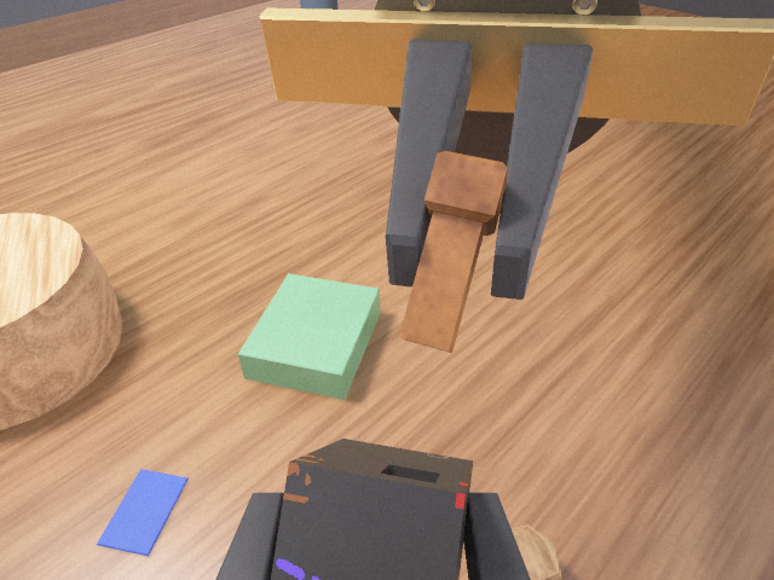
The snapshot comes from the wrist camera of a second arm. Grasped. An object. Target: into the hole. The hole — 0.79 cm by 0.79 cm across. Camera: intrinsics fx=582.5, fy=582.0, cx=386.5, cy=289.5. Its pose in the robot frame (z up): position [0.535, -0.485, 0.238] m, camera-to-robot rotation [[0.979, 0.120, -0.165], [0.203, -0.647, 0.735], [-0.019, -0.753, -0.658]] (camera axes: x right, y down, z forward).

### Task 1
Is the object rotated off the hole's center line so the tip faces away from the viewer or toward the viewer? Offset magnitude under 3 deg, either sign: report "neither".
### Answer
neither

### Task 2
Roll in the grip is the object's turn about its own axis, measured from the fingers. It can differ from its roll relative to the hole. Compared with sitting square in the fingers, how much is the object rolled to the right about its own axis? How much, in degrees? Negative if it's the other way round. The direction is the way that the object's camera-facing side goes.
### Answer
0

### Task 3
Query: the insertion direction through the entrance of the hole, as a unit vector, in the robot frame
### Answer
[0.00, -0.75, -0.66]

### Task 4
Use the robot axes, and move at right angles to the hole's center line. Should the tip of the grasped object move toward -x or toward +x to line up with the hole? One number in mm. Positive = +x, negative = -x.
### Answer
0.4

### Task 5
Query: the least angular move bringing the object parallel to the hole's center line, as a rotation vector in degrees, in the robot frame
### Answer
[0, -5, 6]

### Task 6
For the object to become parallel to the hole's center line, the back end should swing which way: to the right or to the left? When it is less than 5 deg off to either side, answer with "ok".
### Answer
left

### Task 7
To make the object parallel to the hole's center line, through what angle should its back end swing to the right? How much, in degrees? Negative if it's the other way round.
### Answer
-8

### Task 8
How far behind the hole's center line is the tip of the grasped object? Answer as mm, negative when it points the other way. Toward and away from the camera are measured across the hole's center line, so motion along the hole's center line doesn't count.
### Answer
1.4

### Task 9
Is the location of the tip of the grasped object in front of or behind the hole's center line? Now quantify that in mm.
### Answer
behind, 1.4 mm

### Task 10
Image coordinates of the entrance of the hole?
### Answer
x=411, y=473

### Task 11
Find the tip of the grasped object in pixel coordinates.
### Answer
x=426, y=345

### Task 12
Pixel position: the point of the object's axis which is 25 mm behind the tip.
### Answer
x=468, y=189

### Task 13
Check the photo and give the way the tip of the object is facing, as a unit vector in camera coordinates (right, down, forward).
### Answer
[-0.27, 0.96, -0.09]

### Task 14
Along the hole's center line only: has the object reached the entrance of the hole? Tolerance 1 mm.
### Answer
no

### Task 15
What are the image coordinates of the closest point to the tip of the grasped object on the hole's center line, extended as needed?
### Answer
x=428, y=345

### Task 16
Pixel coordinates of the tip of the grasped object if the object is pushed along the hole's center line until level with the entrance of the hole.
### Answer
x=409, y=471

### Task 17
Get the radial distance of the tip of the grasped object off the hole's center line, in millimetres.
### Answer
1.4 mm
